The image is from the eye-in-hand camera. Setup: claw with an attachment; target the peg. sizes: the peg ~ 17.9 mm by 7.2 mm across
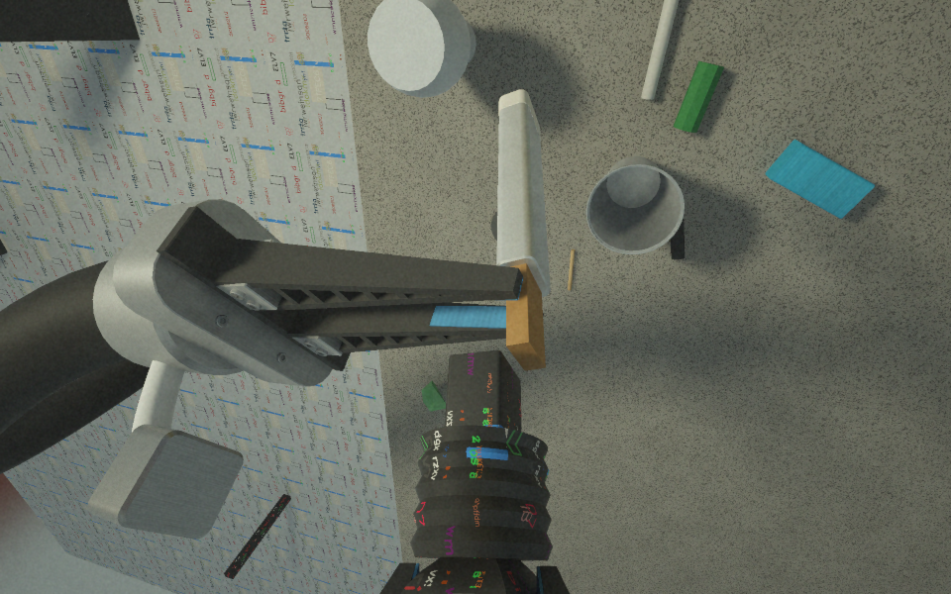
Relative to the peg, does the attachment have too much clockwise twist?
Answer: Yes.
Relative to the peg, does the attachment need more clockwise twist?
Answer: No.
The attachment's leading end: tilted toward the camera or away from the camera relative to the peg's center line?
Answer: toward
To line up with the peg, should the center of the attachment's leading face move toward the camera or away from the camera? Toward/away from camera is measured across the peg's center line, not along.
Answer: toward
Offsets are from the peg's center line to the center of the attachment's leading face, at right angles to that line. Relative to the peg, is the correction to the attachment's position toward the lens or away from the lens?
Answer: Toward the lens
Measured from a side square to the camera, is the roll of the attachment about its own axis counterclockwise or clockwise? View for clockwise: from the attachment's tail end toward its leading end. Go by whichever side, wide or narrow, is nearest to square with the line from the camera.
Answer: counterclockwise
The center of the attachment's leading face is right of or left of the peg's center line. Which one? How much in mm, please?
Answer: 13 mm left
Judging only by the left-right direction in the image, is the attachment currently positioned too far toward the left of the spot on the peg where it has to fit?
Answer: Yes
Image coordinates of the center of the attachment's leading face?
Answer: (487, 368)
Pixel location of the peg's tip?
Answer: (526, 357)
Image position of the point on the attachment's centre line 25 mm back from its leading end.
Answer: (485, 449)
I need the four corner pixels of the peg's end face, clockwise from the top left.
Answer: (506, 345), (529, 342), (545, 367), (524, 371)
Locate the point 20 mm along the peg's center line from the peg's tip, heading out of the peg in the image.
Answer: (528, 420)
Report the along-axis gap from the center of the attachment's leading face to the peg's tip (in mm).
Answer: 1
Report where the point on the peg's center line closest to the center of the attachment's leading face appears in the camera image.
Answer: (526, 360)
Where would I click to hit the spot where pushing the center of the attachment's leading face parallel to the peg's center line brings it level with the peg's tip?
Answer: (487, 365)
